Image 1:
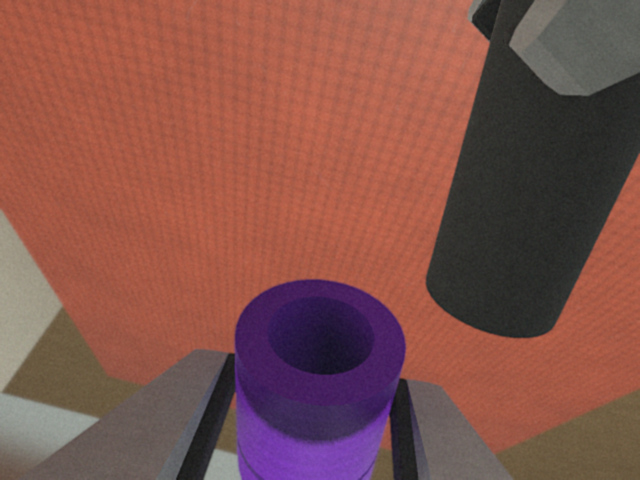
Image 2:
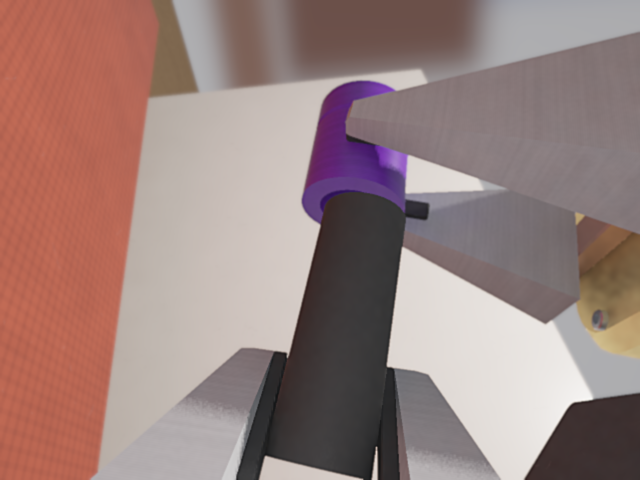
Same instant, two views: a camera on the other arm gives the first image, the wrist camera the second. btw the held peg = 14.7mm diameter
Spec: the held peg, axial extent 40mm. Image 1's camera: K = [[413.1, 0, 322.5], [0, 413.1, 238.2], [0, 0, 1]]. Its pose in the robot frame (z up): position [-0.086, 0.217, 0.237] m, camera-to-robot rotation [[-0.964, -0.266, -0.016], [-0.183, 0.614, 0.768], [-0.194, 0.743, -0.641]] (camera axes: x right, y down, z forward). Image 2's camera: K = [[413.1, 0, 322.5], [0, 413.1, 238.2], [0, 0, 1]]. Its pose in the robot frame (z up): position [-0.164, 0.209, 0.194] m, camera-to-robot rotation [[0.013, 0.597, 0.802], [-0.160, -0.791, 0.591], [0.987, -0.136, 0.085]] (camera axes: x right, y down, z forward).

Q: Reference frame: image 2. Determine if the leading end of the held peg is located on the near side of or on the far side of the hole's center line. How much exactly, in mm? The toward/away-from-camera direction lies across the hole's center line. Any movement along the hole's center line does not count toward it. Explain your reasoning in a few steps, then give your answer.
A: Image 2: tip at [364, 216], hole at [351, 208]
Image 1: tip at [488, 294], hole at [321, 331]
Let g be the gap along the axis, d the offset away from image 2's camera, and s the offset to the right in image 2
s ≈ 2.7 mm
In image 2 it looks 1.0 mm out along the axis: 0.84 g + 0.54 d - 0.01 s = 1.0
In image 1 it looks 18.7 mm across the axis (right is positive): -1.0 d - 0.07 s = 18.7
Solving: g = 13.4 mm, d = -18.9 mm
So: 18.9 mm to the near side
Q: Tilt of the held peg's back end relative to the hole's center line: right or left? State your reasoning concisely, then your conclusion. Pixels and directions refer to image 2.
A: Tip at [364, 216]
30 mm back along its center line: [331, 390]
If it were straight, that would be at [343, 392]
The difference has a component of 11.3 px left
At about 6.97 px/mm, that's 11.3 / 6.97 = 1.6 mm
Its back end leans asin(1.6 / 30) = 3° that way, so its tip points right
So: left
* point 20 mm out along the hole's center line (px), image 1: [337, 207]
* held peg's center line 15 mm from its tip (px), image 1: [534, 171]
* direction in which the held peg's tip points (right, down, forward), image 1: [-0.11, 0.87, 0.48]
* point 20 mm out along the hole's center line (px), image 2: [340, 288]
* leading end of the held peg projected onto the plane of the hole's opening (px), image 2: [371, 157]
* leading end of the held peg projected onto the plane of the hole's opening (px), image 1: [457, 372]
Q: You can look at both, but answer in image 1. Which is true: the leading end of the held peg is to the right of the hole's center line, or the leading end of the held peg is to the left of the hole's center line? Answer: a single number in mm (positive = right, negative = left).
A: 19.1
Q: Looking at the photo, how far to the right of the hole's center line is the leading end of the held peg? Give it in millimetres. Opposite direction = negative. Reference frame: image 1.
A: 19.1
